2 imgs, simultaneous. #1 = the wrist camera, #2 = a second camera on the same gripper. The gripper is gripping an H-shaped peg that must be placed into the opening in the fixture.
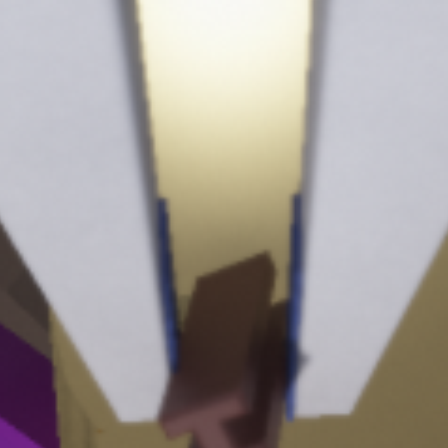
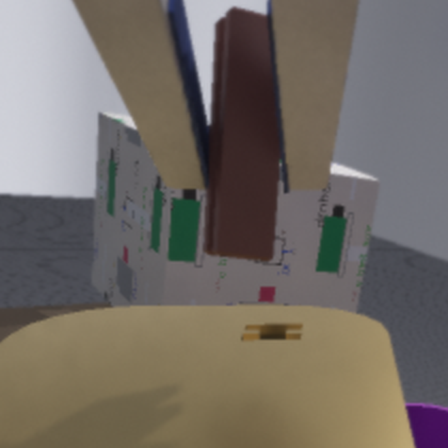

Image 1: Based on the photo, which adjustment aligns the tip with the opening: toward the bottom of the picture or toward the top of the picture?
Down
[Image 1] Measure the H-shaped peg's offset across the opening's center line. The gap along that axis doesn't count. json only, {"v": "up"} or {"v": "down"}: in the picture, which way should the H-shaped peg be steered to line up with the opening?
{"v": "down"}
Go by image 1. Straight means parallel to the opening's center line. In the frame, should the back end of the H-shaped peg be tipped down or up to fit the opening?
up
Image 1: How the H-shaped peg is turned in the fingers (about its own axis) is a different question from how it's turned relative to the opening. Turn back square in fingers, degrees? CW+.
+22°
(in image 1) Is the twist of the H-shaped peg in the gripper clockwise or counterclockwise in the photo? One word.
counterclockwise
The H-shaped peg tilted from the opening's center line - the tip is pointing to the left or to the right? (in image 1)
Right
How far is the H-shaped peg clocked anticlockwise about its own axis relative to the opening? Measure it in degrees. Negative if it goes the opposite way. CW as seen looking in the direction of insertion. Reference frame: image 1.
22
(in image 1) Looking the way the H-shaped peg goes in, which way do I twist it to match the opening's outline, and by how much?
Clockwise, 22°
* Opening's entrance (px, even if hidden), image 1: (213,334)
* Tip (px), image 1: (247,296)
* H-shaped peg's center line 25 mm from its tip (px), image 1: (221,420)
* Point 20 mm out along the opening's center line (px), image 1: (212,383)
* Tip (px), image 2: (237,258)
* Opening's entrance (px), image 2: (272,331)
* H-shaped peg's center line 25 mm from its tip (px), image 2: (250,53)
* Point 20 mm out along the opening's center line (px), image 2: (265,188)
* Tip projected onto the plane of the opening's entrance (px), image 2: (243,344)
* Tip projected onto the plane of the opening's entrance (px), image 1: (246,272)
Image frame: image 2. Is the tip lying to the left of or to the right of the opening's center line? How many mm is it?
Left, 4.2 mm
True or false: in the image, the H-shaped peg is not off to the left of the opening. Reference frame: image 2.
False
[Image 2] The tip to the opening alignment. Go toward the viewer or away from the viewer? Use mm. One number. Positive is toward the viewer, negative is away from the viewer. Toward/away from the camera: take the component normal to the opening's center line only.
-6.1
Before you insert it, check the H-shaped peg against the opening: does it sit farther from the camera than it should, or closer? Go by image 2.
Closer
